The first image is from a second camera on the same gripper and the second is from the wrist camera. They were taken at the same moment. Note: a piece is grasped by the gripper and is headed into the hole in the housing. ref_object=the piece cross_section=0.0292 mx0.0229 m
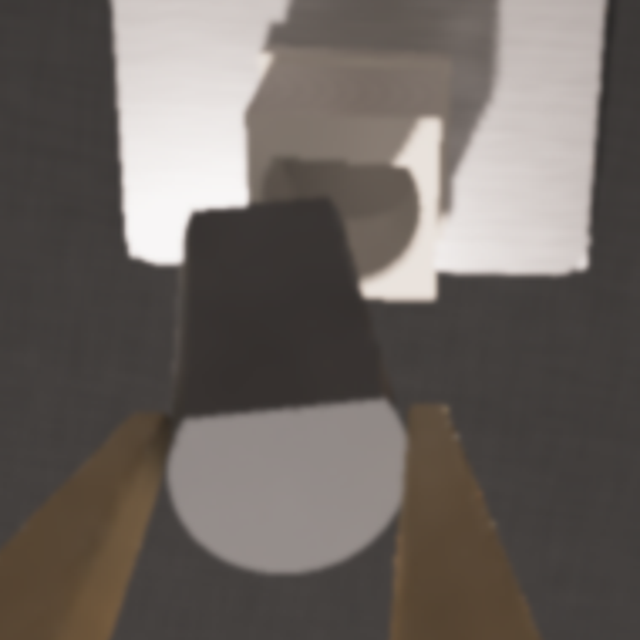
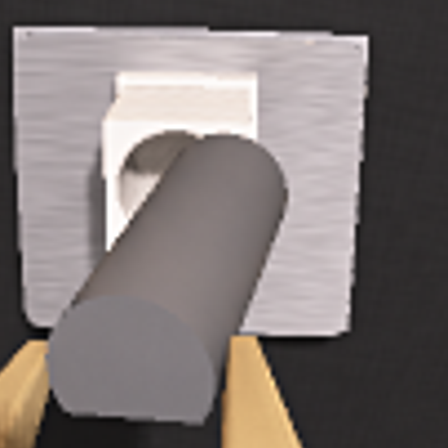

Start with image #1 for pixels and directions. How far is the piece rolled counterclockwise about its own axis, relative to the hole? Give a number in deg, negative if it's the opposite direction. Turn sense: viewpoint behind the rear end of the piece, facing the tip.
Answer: 3.6
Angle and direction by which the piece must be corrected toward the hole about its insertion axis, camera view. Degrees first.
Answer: 3.6° clockwise
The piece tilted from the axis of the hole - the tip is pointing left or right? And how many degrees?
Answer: Left, 8.5 degrees
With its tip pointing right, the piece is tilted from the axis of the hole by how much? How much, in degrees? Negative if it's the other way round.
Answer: -8.5
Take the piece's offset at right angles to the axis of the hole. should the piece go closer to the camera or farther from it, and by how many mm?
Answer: closer to the camera, 7.3 mm
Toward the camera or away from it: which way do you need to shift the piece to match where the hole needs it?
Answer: Toward
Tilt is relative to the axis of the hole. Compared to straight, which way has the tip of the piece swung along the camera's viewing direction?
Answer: Away from the camera
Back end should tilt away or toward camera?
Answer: away
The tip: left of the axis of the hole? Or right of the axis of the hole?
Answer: Left
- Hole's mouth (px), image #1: (341, 208)
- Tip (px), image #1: (264, 246)
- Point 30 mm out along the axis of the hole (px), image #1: (327, 268)
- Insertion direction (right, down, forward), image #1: [-0.04, -0.40, 0.92]
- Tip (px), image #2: (226, 192)
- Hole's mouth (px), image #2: (175, 191)
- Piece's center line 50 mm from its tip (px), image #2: (176, 285)
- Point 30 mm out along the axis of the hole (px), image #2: (165, 237)
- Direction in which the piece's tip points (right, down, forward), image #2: [0.13, -0.41, 0.90]
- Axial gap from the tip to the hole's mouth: 10.5 mm
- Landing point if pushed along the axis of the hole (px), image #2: (228, 177)
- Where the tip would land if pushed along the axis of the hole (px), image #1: (271, 226)
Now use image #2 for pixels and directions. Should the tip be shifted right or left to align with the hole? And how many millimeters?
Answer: Left, 12.2 mm
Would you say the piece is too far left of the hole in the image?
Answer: No
